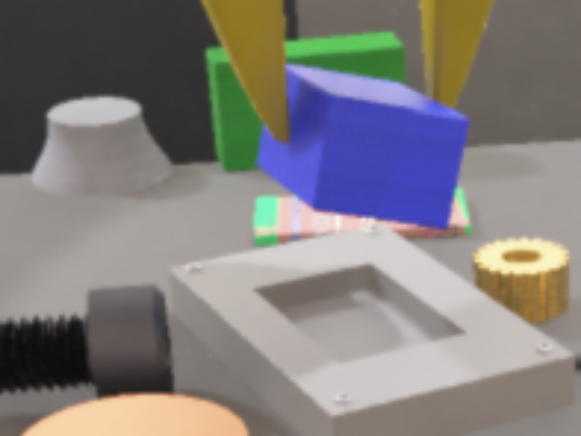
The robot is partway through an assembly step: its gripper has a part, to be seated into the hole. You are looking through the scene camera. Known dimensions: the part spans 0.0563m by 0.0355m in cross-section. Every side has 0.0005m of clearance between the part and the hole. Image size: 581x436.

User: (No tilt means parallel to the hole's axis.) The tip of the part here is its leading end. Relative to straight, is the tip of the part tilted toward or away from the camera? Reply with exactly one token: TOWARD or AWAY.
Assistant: TOWARD
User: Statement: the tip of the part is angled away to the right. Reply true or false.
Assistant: false
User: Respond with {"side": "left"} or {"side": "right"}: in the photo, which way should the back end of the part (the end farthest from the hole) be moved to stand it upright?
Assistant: {"side": "left"}
